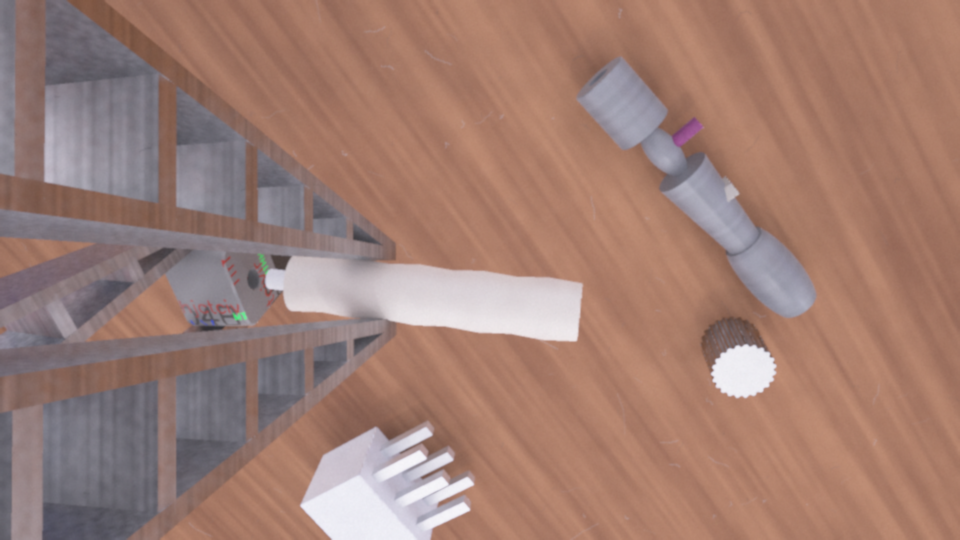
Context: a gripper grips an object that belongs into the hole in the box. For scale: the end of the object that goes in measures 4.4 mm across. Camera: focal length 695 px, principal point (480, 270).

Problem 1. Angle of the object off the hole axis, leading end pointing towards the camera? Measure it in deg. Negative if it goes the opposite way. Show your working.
If it were straight, the object would be seen about 57° from end-on
It's seen about 64° from end-on
Its rear end leans 64 - 57 = 7° further from the camera, so its leading end points nearer to the camera
Answer: 7

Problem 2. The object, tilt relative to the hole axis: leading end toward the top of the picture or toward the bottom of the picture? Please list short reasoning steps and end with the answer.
Leading end at (269, 278)
50 mm back along its center line: (492, 302)
If it were straight, that would be at (486, 275)
The difference has a component of 27.9 px toward the bottom of the picture
At about 4.86 px/mm, that's 27.9 / 4.86 = 5.7 mm
Its rear end leans asin(5.7 / 50) = 7° that way, so its leading end points toward the top of the picture
Answer: up

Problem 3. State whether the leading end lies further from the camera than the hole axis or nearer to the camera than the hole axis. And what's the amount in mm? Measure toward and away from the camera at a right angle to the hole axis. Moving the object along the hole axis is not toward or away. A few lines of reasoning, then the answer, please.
Leading end at (269, 278), hole at (254, 279)
Gap along the axis ≈ 5.5 mm
Pushed straight in, it lands at (248, 279)
Its miss has a component of 5.7 px nearer to the camera
Scale that way ≈ 2.66 px/mm
Offset = 5.7 / 2.66 = 2.1 mm
Answer: 2.1 mm nearer

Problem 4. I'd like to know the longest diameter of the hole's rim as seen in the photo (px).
21

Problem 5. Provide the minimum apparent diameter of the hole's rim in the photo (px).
12

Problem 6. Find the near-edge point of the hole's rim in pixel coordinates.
(247, 279)

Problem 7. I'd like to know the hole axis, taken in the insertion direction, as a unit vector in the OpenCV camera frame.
[-0.96, 0.02, 0.28]

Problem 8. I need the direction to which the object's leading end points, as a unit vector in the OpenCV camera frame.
[-0.98, -0.10, 0.16]

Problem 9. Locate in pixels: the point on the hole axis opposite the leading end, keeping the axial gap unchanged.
(275, 278)
